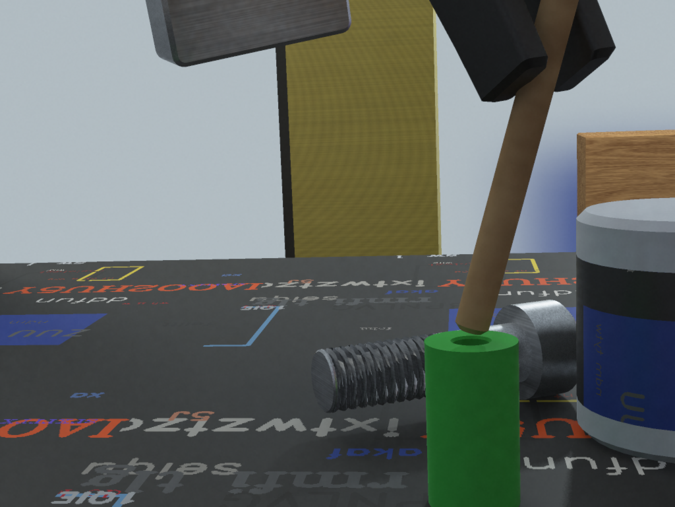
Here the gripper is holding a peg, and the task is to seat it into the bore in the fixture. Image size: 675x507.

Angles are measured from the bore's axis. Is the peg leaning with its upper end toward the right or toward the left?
Its upper end is leaning toward the right.
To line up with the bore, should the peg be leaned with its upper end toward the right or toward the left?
Its upper end should be leaned toward the left.
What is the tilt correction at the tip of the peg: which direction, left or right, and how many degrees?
Right, 16°
